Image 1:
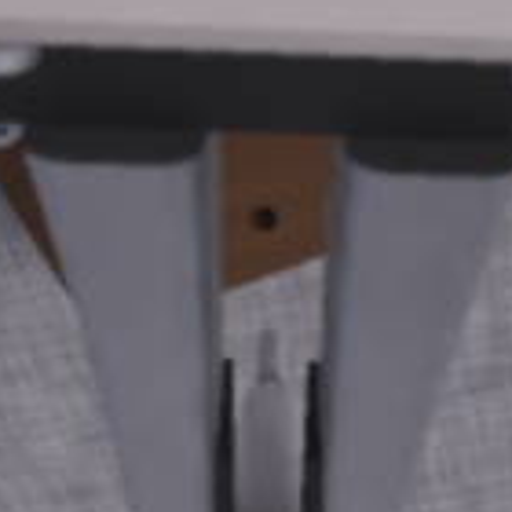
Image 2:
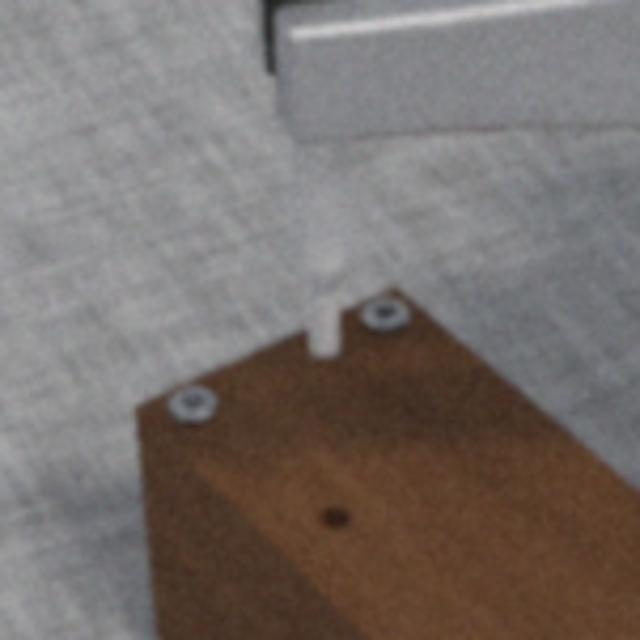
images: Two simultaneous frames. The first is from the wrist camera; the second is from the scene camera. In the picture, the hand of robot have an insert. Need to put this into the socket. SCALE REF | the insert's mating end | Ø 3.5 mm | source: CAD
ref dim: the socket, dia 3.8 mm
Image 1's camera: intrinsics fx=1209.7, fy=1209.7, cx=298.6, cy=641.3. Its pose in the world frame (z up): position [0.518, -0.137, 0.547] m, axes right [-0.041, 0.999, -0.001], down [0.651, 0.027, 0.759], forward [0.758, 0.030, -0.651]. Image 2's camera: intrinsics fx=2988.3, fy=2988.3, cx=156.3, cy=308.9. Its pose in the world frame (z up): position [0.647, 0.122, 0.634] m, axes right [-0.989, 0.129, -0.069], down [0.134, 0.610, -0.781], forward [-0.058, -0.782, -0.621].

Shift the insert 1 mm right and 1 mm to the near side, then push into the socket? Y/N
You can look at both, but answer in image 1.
No. That move goes the wrong way. Move the insert 1 mm left and 1 mm to the near side. Then guide it straight in.
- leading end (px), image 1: (270, 339)
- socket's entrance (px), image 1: (264, 219)
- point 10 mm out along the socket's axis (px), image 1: (262, 258)
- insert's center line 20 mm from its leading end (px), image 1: (268, 442)
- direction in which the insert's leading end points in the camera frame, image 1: [0.00, -0.75, 0.66]
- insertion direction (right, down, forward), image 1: [0.00, -0.76, 0.65]
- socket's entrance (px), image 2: (334, 517)
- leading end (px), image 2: (324, 347)
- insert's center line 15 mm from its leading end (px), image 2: (320, 242)
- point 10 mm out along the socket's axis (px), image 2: (332, 454)
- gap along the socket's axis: 27 mm
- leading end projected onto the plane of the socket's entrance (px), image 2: (332, 525)
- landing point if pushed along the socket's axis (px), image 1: (274, 223)

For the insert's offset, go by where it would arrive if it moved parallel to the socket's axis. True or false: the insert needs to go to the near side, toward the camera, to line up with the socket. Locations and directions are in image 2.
False

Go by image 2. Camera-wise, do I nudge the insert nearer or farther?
farther
